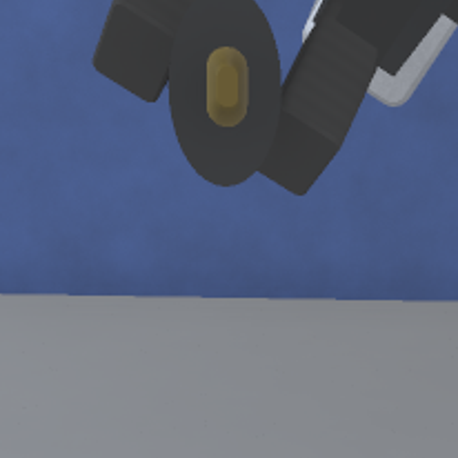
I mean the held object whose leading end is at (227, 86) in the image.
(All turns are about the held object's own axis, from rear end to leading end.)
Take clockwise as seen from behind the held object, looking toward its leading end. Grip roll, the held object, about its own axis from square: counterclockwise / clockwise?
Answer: Clockwise

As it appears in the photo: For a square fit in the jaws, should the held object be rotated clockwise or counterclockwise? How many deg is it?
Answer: Clockwise, 29°

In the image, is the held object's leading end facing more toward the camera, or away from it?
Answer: Toward

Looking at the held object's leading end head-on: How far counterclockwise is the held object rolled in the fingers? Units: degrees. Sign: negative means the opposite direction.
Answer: 29

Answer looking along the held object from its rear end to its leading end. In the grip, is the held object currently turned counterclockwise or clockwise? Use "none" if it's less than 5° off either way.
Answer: Clockwise
